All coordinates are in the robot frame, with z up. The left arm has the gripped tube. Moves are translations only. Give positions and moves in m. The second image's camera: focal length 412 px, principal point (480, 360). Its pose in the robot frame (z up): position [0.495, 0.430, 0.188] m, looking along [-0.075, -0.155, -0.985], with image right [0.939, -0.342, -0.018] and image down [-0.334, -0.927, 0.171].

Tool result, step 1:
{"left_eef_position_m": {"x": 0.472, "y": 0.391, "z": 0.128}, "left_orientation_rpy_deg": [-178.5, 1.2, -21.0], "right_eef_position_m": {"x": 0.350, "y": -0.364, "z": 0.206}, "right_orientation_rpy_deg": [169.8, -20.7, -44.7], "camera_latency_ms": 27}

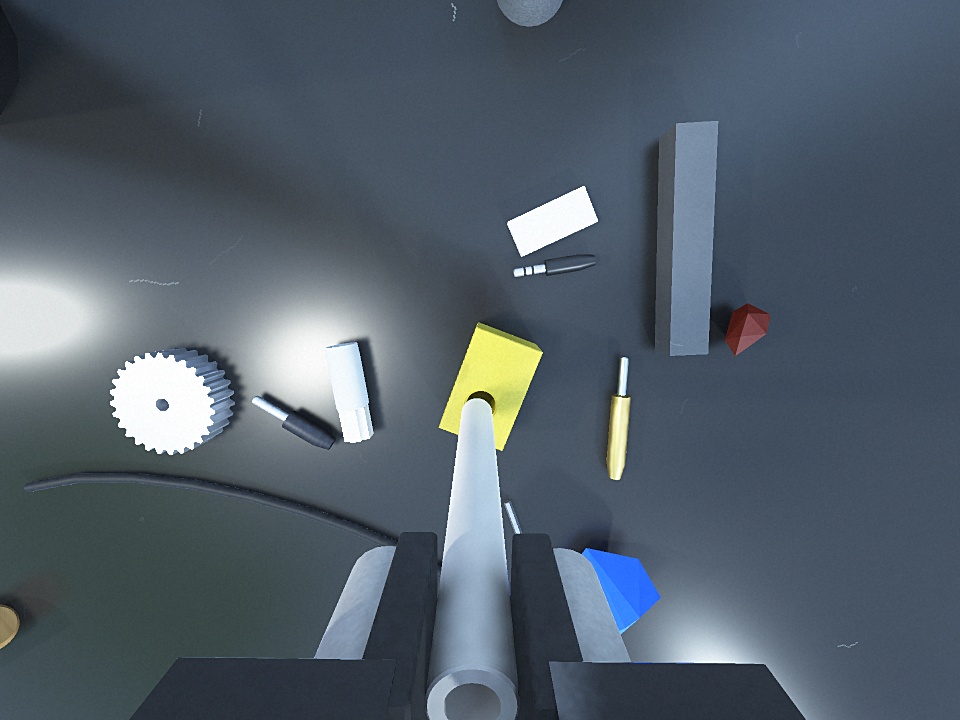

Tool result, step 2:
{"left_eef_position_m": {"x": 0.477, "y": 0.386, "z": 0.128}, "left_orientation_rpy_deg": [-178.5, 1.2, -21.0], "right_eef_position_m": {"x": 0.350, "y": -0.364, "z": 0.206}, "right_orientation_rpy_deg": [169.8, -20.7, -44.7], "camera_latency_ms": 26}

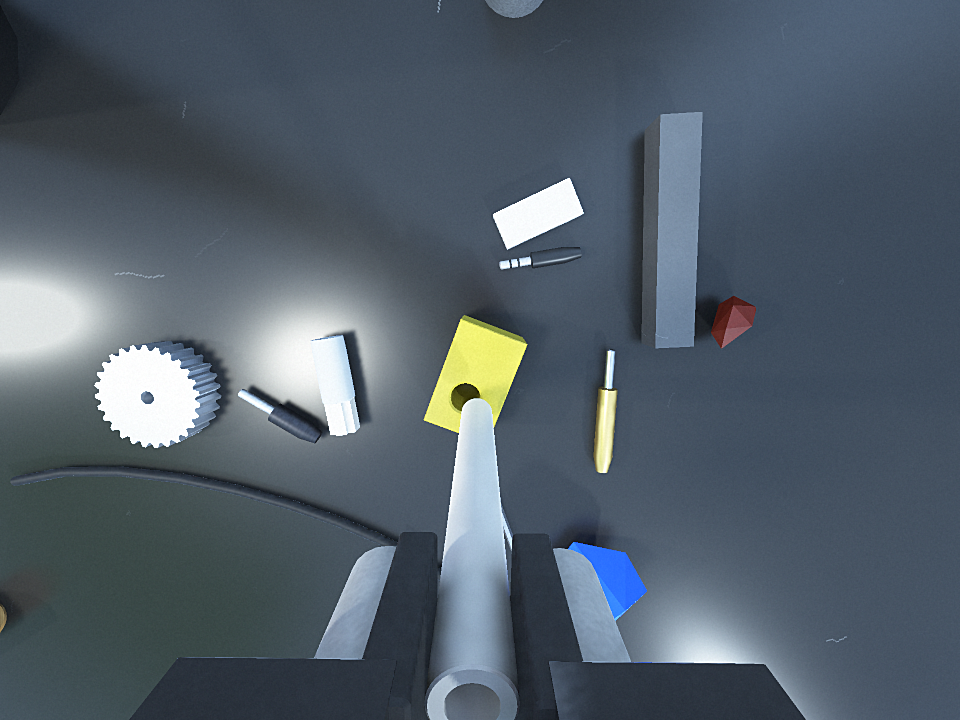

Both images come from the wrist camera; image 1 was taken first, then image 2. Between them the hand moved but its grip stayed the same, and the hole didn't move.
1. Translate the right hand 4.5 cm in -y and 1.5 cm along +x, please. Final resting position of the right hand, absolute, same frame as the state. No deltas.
{"x": 0.365, "y": -0.409, "z": 0.206}
